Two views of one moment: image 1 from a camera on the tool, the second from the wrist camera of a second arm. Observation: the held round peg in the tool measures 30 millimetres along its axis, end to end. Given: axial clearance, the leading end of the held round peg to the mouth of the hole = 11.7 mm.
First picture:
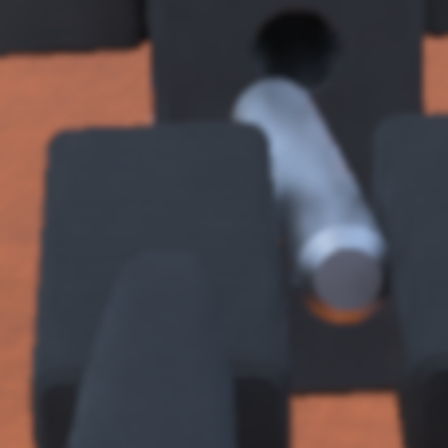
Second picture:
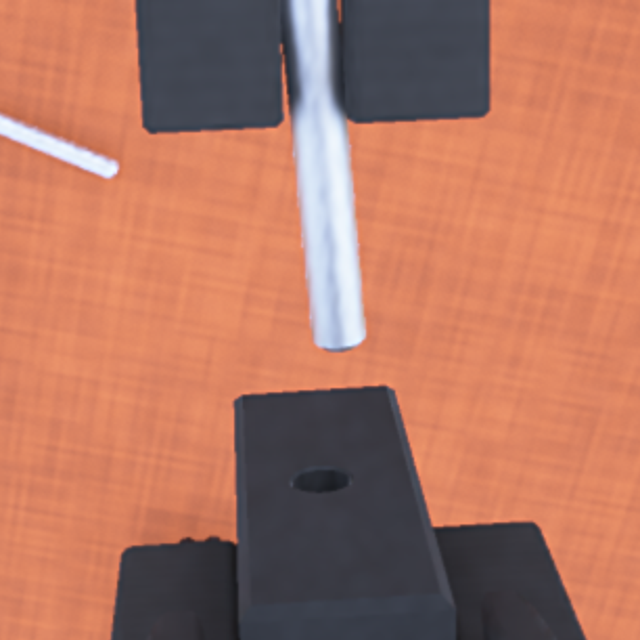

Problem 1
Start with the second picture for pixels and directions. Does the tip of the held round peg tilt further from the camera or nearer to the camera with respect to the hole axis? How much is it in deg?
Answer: further, 3.7 degrees
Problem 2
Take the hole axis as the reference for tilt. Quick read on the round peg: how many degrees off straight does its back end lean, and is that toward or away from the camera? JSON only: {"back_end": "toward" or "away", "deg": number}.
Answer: {"back_end": "toward", "deg": 3.7}
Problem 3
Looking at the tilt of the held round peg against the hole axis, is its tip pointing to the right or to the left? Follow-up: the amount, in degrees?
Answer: right, 2.9 degrees
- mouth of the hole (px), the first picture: [296, 52]
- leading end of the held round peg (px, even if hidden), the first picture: [273, 117]
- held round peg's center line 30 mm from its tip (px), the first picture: [347, 277]
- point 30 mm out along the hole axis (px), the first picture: [336, 224]
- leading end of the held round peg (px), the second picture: [339, 345]
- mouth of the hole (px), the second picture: [321, 478]
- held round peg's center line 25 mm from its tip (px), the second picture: [310, 35]
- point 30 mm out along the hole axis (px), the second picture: [305, 122]
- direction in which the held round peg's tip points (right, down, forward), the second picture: [0.12, 0.87, 0.48]
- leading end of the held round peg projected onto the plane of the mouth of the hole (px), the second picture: [344, 476]
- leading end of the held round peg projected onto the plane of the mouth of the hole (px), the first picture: [261, 57]
